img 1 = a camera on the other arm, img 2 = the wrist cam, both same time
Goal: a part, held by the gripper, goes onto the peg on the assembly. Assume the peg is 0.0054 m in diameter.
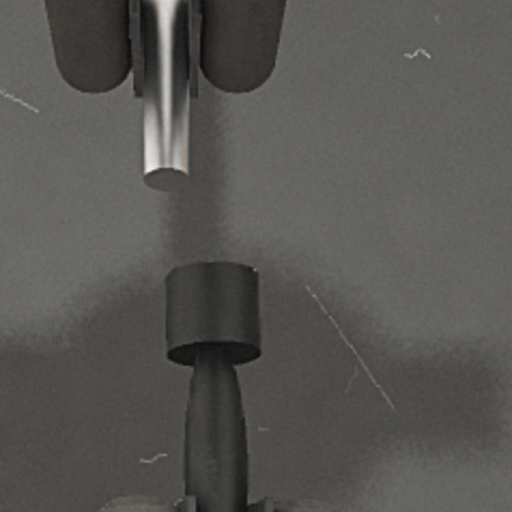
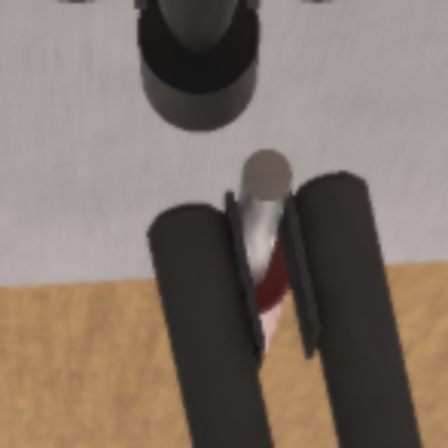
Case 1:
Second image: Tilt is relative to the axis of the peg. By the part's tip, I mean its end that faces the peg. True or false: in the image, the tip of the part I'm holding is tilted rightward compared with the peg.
True
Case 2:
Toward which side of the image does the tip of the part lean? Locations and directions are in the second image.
Right
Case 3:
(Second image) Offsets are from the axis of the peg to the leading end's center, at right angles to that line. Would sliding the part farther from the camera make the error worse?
Yes
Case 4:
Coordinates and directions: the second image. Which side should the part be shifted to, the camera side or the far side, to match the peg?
The camera side, 6.3 mm.
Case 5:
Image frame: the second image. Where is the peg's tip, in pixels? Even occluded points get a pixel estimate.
(267, 175)
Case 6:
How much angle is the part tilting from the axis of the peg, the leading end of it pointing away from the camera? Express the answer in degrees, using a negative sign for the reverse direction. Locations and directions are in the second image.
-4
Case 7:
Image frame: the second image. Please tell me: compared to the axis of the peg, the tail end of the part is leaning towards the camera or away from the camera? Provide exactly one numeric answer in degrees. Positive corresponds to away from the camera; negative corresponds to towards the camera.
4
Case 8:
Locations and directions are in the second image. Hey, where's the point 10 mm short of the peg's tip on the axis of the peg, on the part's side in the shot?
(273, 146)
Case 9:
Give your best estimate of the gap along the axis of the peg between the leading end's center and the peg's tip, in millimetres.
7.8 mm
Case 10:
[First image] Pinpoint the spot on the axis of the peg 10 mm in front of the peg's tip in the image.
(166, 262)
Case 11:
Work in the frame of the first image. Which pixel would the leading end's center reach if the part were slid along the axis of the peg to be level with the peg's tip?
(212, 216)
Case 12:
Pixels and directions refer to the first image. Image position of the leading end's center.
(212, 276)
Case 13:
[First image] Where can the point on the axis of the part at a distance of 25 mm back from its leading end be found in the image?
(216, 478)
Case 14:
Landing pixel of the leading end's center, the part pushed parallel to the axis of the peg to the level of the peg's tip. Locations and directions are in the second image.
(197, 100)
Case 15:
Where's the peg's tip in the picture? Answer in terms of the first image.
(166, 179)
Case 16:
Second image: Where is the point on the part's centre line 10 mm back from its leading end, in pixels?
(198, 29)
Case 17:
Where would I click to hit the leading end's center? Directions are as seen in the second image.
(199, 74)
